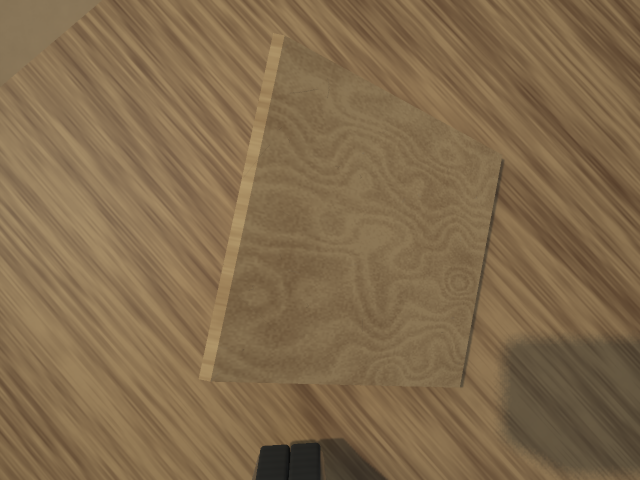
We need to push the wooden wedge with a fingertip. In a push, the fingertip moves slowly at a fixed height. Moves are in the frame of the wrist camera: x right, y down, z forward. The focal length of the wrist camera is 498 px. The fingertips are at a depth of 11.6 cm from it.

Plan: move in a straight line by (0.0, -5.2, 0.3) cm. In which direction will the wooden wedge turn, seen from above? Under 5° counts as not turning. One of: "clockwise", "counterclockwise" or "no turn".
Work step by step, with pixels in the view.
The push goes from (292, 472) to (293, 251).
In the view, it goes mostly up.
The center of mass is at (343, 237).
The push's line passes left of the center of mass.
Pushing up, left of the center of mass, turns it clockwise.
Answer: clockwise
